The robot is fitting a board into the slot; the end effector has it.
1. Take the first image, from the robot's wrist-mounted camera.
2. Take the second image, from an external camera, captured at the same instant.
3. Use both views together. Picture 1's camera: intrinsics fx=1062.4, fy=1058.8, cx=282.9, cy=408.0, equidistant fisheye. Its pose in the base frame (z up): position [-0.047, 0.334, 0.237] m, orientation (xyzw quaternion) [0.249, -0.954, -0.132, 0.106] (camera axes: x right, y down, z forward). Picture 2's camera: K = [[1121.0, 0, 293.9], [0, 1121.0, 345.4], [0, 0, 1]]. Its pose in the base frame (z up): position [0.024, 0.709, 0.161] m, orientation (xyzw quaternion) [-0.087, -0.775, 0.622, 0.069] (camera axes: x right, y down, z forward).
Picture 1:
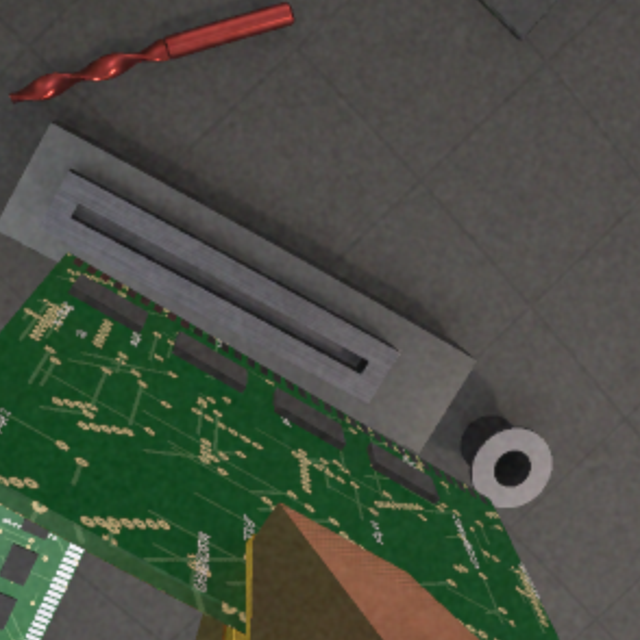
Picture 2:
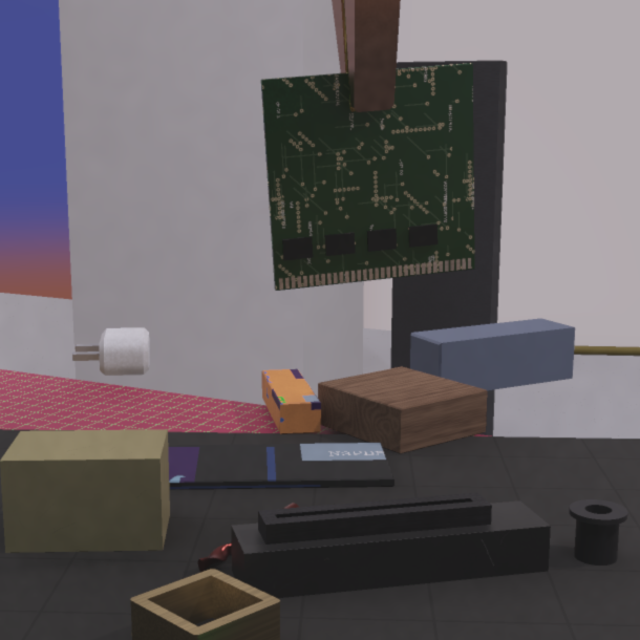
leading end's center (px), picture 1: (285, 384)
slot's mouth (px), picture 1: (223, 290)
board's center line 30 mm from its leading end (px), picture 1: (294, 471)
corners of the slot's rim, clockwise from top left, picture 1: (78, 203), (369, 361), (361, 375), (70, 218)
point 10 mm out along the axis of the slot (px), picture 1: (228, 301)
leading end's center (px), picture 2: (376, 279)
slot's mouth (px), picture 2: (375, 507)
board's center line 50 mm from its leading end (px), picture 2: (370, 126)
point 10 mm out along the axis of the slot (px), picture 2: (376, 480)
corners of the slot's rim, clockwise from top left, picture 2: (274, 514), (469, 498), (473, 501), (276, 518)
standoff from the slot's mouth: 78.4 mm
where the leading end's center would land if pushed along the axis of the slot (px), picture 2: (372, 504)
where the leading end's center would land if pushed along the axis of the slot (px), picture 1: (232, 276)
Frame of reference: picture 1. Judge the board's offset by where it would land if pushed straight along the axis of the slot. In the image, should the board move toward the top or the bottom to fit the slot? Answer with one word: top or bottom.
bottom
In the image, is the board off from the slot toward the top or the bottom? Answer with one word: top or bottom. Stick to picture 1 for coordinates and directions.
top
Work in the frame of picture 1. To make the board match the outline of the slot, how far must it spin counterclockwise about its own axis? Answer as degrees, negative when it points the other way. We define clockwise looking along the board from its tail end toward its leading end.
+1
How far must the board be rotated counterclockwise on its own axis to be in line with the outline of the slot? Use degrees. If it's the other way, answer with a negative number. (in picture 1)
+1
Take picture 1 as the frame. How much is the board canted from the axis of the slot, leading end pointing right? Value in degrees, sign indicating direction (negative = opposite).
+6
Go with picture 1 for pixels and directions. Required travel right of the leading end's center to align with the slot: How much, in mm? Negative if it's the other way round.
-1.8
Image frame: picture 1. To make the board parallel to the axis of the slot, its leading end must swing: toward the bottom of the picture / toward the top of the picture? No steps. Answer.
down
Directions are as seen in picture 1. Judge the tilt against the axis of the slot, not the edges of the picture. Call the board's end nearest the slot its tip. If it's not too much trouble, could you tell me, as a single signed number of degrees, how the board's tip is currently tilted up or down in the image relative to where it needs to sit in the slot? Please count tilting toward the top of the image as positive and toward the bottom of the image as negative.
+2°
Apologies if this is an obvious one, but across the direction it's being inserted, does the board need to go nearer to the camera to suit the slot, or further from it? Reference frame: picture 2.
nearer
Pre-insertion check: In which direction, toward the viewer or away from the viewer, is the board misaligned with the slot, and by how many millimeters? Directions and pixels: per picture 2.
Away from the viewer, 3.4 mm
